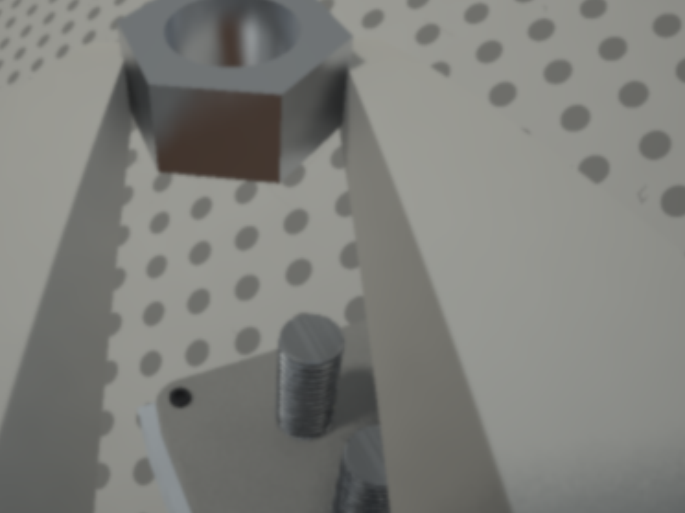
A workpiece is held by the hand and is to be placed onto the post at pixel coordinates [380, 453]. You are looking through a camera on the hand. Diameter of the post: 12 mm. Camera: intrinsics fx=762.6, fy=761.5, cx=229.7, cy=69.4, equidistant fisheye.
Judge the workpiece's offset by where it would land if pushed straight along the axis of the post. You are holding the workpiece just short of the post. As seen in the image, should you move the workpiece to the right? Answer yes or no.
Yes
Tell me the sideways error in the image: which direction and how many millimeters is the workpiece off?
Left, 22 mm
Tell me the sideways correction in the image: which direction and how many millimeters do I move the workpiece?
Right, 22 mm
